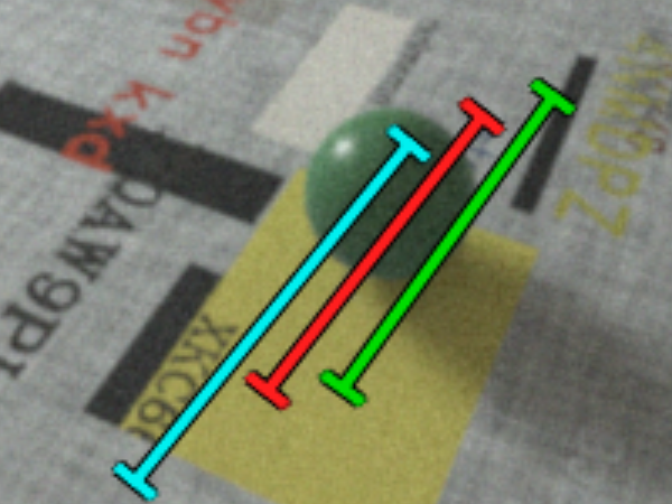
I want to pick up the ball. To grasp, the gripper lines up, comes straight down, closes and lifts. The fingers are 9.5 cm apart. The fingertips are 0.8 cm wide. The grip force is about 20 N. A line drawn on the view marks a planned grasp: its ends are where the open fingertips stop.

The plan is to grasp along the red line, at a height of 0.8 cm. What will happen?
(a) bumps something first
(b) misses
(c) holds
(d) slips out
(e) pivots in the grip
c
